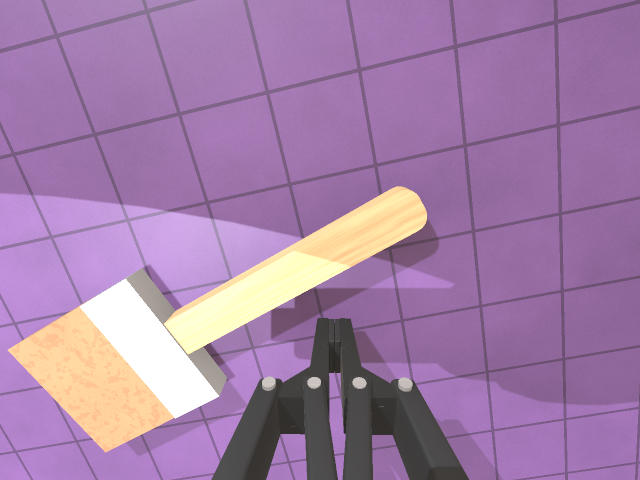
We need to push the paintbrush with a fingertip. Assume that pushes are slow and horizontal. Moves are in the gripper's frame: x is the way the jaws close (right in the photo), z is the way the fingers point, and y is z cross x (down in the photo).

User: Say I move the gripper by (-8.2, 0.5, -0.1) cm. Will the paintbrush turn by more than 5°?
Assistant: No
